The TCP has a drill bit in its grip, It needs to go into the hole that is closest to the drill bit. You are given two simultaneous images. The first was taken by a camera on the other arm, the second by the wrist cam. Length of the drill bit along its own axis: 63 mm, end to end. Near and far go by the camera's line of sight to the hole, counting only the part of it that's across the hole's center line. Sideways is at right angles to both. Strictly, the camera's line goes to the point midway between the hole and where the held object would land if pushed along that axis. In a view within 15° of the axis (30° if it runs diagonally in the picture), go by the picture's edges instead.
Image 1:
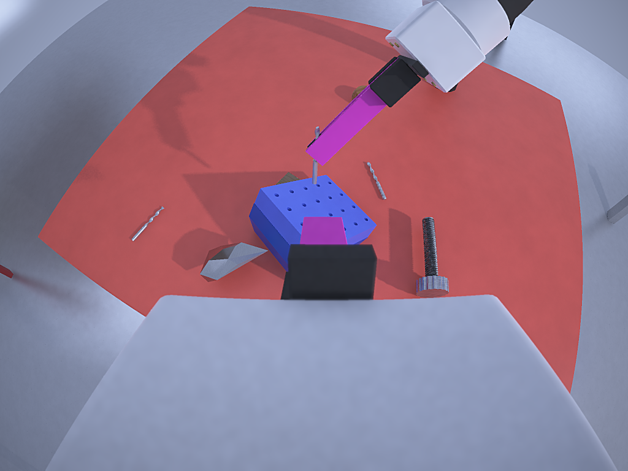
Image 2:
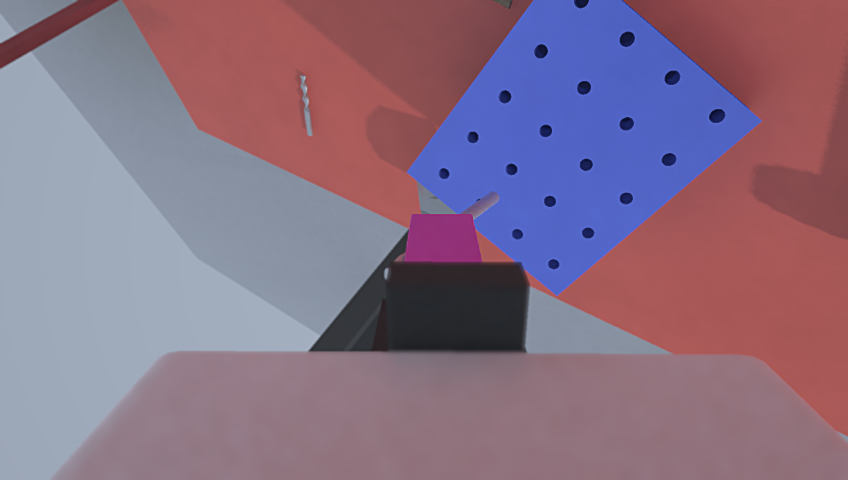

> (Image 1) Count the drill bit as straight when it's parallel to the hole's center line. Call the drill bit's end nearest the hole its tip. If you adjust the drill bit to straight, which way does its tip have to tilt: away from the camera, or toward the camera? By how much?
Toward the camera, 8 degrees
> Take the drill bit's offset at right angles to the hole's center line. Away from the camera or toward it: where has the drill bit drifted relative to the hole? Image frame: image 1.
Toward it
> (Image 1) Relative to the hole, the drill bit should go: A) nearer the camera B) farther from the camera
B
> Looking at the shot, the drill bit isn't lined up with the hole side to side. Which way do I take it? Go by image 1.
Right
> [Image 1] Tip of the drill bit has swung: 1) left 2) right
2
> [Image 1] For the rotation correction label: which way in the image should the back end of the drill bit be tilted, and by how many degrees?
Right, 20°
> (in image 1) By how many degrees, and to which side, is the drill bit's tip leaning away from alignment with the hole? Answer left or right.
20 degrees, right
